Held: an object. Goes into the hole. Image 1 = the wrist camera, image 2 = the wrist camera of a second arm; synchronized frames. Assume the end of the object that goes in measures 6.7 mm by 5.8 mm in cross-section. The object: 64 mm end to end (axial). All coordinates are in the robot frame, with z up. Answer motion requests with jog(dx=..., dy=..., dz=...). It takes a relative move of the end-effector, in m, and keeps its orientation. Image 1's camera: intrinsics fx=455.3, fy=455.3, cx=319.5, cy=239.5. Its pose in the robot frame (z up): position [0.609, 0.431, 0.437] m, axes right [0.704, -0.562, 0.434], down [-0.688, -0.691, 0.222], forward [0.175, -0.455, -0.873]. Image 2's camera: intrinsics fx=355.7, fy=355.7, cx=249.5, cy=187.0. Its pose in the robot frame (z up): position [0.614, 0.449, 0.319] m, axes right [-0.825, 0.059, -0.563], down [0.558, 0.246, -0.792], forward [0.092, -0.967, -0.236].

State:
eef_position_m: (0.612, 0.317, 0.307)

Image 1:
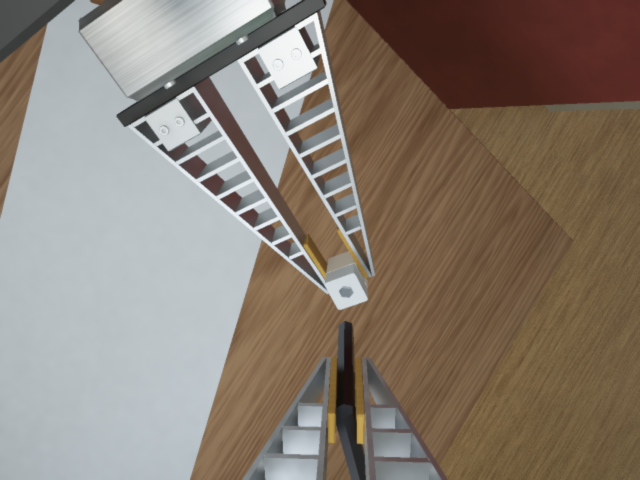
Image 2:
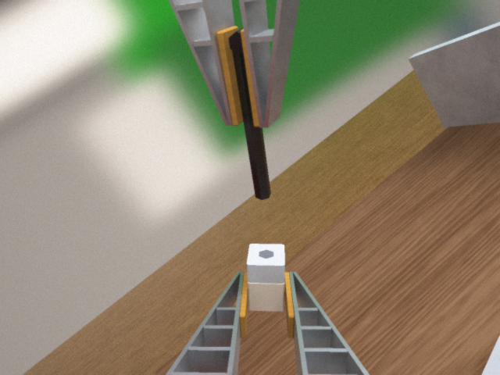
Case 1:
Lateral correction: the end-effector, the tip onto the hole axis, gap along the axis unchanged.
jog(dx=-0.001, dy=0.000, dz=-0.001)
